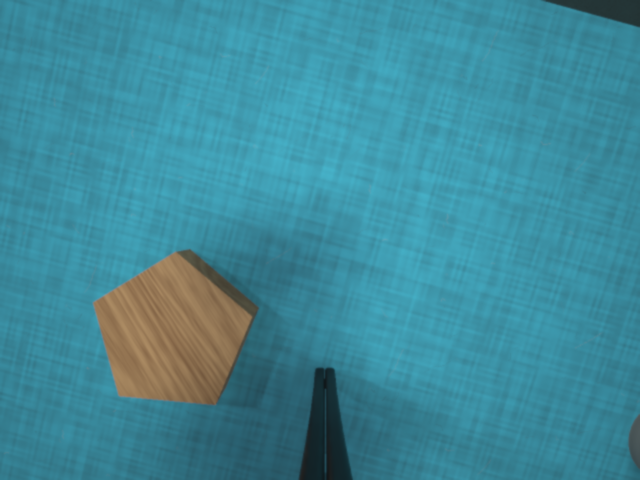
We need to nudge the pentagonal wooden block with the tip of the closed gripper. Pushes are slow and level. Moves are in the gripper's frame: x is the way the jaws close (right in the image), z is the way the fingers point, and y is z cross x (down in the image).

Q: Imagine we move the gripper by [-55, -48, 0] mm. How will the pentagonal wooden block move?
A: It slides, and turns counterclockwise by about 40° (seen from above).

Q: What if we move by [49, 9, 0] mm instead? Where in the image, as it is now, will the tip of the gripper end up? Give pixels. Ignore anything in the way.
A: [429, 393]
